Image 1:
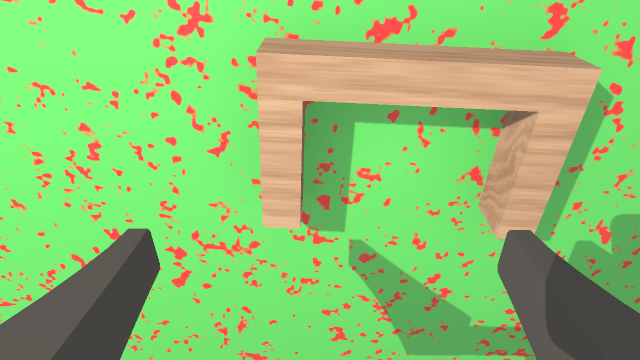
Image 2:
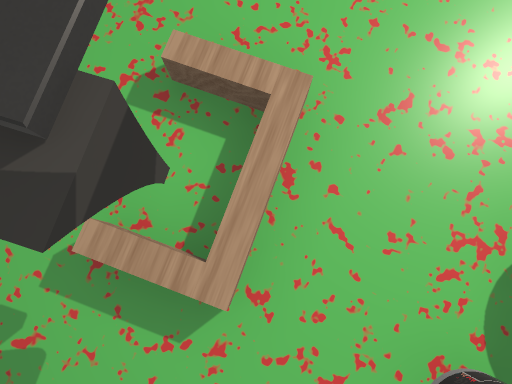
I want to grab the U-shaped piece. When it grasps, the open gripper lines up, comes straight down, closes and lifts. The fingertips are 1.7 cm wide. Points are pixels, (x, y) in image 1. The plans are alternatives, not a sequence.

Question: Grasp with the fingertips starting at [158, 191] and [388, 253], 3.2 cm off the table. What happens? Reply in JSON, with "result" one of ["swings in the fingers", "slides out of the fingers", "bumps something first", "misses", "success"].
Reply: {"result": "misses"}

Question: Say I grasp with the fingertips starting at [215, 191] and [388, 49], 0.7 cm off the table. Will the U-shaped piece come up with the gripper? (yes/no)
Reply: no
